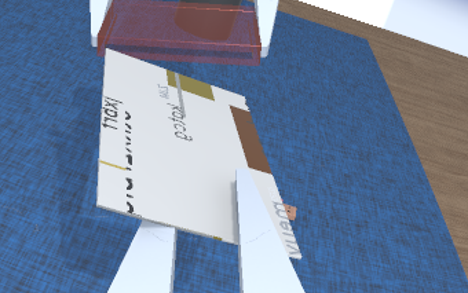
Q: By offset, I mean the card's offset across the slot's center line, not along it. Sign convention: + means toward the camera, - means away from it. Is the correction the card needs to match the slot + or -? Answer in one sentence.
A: The correction is +.
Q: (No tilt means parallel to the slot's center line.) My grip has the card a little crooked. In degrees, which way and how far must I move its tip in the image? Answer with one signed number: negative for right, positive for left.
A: -7°
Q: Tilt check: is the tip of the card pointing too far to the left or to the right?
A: left
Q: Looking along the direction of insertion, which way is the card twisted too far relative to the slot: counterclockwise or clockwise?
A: clockwise
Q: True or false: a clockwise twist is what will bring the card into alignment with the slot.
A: False
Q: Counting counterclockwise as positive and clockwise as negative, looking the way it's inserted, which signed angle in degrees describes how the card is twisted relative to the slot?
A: -21°
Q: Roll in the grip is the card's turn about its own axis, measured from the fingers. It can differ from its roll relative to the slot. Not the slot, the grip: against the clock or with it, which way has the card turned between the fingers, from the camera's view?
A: with
